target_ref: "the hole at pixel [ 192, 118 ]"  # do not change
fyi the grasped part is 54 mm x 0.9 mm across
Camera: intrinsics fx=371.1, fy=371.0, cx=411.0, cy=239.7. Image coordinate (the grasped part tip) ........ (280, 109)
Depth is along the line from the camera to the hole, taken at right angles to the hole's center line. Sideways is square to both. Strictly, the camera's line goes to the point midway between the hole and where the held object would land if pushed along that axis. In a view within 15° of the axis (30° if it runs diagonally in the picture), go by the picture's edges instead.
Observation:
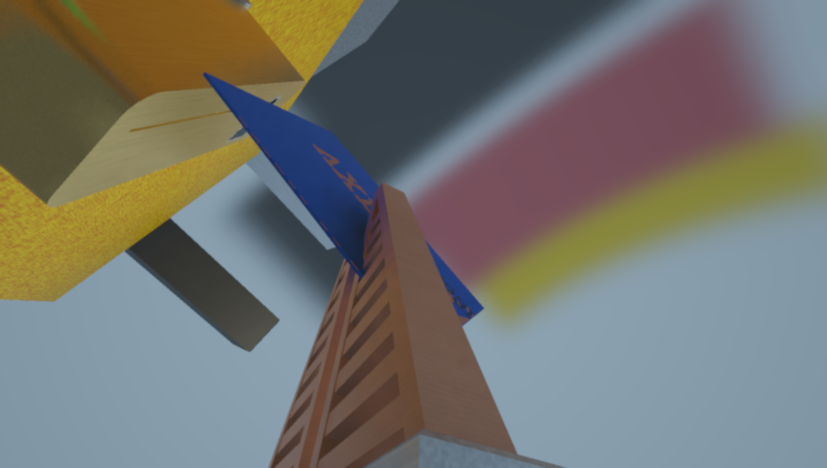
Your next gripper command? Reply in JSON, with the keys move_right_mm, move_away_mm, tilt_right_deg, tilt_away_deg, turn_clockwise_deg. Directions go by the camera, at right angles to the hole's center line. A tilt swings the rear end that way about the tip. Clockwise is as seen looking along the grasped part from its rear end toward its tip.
{"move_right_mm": -22.6, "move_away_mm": 10.6, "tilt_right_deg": 4, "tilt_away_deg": 32, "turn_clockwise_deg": -1}
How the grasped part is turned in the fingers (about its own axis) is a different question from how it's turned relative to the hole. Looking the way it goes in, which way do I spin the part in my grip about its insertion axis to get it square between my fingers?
Counterclockwise
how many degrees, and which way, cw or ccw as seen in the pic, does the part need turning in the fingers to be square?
22° ccw
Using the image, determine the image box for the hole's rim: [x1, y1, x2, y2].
[131, 109, 233, 132]
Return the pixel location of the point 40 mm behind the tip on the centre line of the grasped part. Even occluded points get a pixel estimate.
(355, 198)
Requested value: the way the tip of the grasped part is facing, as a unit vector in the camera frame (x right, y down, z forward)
[-0.63, -0.73, 0.26]
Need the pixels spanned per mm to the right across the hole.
3.2
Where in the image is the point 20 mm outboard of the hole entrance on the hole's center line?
(239, 167)
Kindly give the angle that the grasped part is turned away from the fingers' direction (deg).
49 degrees
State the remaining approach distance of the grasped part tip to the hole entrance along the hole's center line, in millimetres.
15.7 mm
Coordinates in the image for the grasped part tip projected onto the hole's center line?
(229, 157)
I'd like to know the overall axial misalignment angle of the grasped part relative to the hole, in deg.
33 degrees
